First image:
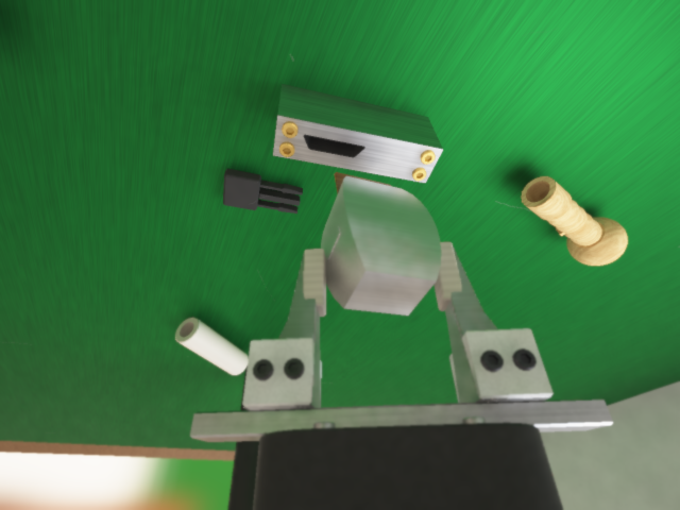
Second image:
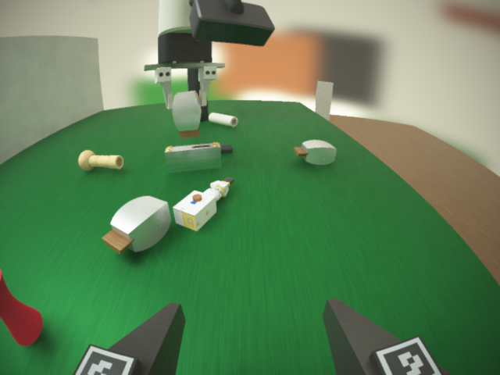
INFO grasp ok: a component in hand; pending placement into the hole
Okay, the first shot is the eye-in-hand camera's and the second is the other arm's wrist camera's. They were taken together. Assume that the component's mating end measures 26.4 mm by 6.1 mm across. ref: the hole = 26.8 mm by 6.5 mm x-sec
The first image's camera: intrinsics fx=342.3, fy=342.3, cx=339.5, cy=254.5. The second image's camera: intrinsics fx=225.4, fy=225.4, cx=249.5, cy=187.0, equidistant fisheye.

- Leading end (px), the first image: (361, 184)
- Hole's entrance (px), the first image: (333, 147)
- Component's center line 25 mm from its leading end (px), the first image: (370, 222)
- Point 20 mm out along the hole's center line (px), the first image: (335, 175)
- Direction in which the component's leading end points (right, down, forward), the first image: [-0.10, -0.73, 0.68]
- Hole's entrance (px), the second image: (201, 146)
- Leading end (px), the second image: (190, 137)
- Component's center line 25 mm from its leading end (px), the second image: (188, 118)
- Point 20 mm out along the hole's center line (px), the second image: (200, 131)
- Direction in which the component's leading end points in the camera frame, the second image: [0.01, 0.84, 0.54]
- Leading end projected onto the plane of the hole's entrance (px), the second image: (190, 145)
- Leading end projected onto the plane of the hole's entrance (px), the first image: (358, 167)

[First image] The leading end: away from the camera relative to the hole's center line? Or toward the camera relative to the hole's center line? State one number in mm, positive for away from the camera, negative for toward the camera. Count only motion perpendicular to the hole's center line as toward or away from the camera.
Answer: +12

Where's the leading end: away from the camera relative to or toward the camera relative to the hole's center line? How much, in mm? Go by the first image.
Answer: Away, 12 mm

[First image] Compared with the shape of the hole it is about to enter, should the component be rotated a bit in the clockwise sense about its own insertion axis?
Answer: No

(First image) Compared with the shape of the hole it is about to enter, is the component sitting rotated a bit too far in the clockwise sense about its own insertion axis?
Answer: Yes

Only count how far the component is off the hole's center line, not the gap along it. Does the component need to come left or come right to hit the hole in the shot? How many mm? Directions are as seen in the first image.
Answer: Left, 10 mm

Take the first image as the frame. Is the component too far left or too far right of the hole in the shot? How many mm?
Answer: Right, 10 mm

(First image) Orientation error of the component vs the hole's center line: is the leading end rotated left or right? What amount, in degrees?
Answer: Left, 3°

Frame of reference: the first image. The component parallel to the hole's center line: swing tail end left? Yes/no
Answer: Yes

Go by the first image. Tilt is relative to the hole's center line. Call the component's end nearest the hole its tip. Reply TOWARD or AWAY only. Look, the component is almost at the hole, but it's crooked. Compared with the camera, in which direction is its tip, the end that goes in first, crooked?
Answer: AWAY

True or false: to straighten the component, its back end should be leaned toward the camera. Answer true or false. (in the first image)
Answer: false

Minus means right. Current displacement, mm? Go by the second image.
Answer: 13 mm

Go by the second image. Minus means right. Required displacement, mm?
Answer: -13 mm

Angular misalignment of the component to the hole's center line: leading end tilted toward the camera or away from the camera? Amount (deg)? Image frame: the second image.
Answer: Away, 3°

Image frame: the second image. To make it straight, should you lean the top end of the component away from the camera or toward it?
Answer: away
